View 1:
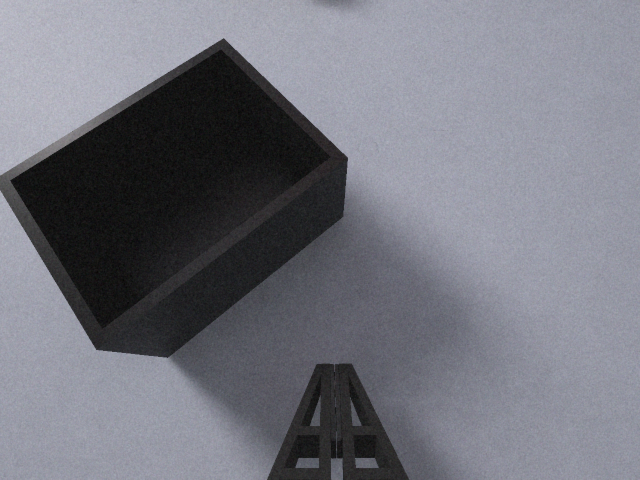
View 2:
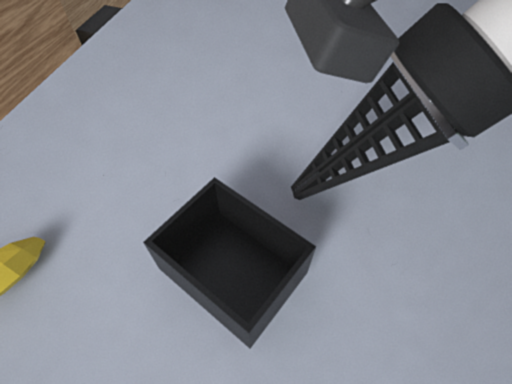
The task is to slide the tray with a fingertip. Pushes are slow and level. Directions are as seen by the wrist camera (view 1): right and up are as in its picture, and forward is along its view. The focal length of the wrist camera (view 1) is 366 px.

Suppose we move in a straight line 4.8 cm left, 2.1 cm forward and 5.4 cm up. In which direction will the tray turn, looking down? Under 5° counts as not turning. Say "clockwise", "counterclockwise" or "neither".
neither
